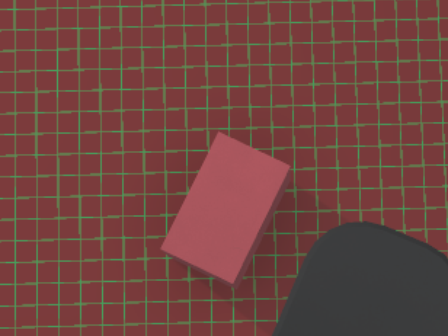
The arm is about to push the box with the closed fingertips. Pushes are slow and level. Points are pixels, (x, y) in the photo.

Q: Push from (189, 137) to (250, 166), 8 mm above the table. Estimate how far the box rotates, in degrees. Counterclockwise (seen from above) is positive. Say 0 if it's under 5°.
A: -16
